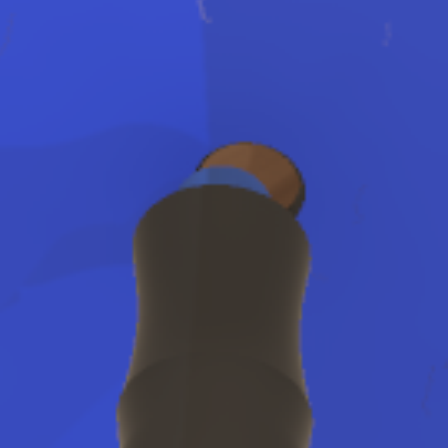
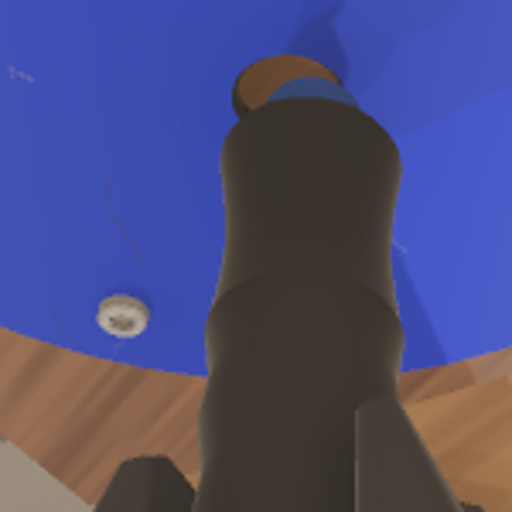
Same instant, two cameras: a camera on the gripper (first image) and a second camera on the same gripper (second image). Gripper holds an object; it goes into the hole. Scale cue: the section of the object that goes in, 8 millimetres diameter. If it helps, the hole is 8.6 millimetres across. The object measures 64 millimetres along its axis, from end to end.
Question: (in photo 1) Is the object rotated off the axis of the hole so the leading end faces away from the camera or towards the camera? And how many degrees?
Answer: 3° towards

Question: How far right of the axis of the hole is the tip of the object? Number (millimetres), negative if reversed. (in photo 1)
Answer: -2.0

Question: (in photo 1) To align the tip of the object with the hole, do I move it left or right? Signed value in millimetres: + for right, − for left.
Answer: +2.0
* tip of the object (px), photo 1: (224, 202)
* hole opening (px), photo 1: (248, 190)
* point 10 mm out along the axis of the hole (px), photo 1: (246, 267)
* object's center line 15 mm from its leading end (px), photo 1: (219, 330)
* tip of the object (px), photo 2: (313, 114)
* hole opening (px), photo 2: (290, 100)
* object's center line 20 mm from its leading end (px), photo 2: (306, 294)
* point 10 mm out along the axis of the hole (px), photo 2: (288, 189)
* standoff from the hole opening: 2.0 mm
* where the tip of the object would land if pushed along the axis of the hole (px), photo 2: (313, 97)
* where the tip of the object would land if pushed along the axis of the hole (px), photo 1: (225, 187)
